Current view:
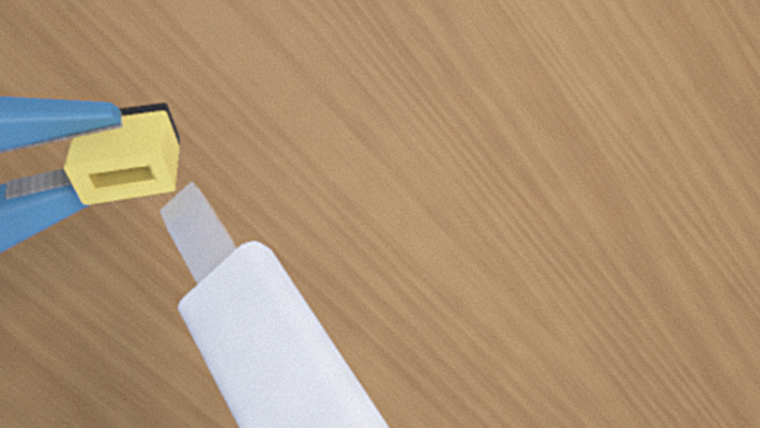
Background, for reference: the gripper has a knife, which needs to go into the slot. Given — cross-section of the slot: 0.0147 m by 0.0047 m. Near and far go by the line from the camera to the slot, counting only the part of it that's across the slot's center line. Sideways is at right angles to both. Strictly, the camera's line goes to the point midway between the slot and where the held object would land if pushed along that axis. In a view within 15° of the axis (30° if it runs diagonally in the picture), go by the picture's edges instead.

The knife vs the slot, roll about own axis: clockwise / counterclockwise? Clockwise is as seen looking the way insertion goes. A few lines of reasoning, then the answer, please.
Across its tip, its midline runs from [160, 211] to [192, 182]
Matched to the slot, that would run from [155, 204] to [198, 188]
So it's rolled about 28° counterclockwise
Final answer: counterclockwise

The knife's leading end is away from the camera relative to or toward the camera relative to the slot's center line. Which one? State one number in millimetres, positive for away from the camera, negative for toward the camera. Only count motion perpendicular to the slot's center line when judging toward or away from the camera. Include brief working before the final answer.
Tip at [176, 196], slot at [121, 178]
Gap along the axis ≈ 12.2 mm
Pushed straight in, it lands at [179, 168]
Its miss has a component of 18.7 px toward the camera
Scale that way ≈ 3.0 px/mm
Offset = 18.7 / 3.0 = 6.2 mm
Final answer: -6.2

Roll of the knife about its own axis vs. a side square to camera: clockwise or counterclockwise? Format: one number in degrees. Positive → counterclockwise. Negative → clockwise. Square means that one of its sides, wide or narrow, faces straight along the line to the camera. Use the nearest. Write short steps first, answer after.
Across its tip, its midline runs from [160, 211] to [192, 182]
Square to the camera, that would run from [155, 206] to [197, 186]
So it's rolled about 23° counterclockwise
Final answer: 23

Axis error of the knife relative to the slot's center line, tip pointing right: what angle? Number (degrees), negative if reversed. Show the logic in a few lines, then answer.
Tip at [176, 196]
50 mm back along its center line: [255, 330]
If it were straight, that would be at [162, 348]
The difference has a component of 90.3 px right
At about 5.1 px/mm, that's 90.3 / 5.1 = 17.7 mm
Its back end leans asin(17.7 / 50) = 21° that way, so its tip points left
Final answer: -21

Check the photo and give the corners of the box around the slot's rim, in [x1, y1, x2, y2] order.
[87, 167, 154, 190]

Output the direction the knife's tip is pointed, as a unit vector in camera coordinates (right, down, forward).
[-0.59, -0.61, 0.53]

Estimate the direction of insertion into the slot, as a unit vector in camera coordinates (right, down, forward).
[-0.28, -0.65, 0.70]
